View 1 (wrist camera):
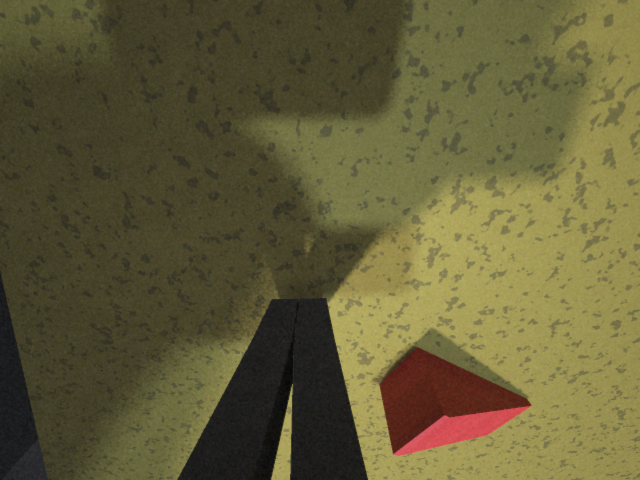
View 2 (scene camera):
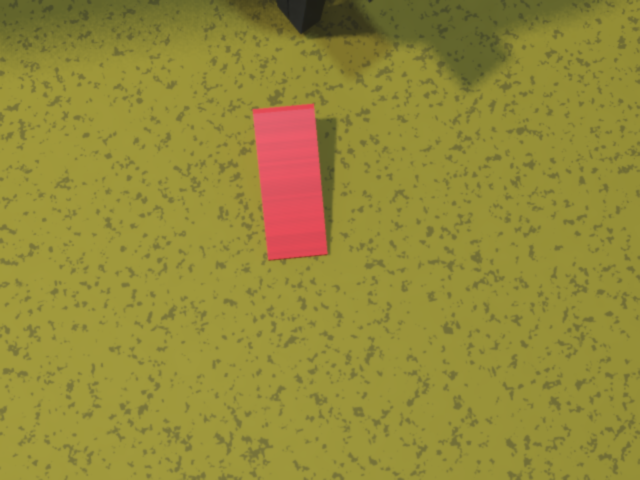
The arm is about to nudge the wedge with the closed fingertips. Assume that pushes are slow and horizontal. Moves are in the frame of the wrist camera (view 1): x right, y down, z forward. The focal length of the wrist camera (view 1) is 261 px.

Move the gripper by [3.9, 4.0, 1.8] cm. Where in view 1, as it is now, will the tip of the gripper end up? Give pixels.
[403, 401]

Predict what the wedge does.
It slides, and turns counterclockwise by about 15° (seen from above).
